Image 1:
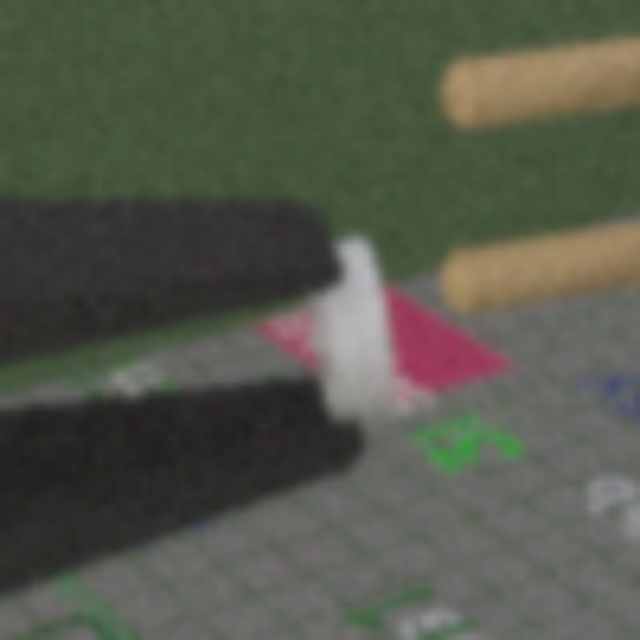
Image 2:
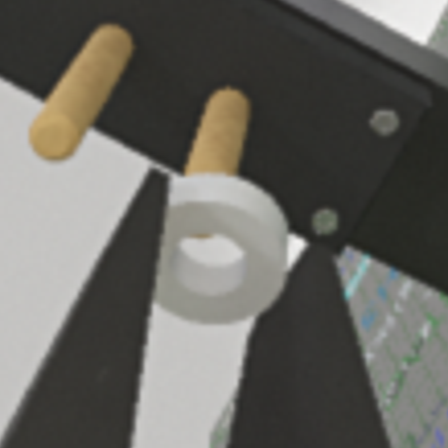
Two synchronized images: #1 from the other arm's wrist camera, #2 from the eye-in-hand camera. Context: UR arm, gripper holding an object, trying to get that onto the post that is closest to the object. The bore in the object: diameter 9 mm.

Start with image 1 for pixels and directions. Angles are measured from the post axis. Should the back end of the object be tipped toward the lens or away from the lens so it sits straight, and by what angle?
Toward the lens, 11°

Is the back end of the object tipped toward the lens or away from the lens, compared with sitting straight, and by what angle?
Away from the lens, 11°

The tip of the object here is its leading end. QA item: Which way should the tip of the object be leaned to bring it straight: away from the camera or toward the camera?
The tip should be leaned 11° away from the camera.

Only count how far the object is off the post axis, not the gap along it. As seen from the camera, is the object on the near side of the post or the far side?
near

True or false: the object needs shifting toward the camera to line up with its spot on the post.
False

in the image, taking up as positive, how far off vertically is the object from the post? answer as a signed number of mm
-2.9 mm
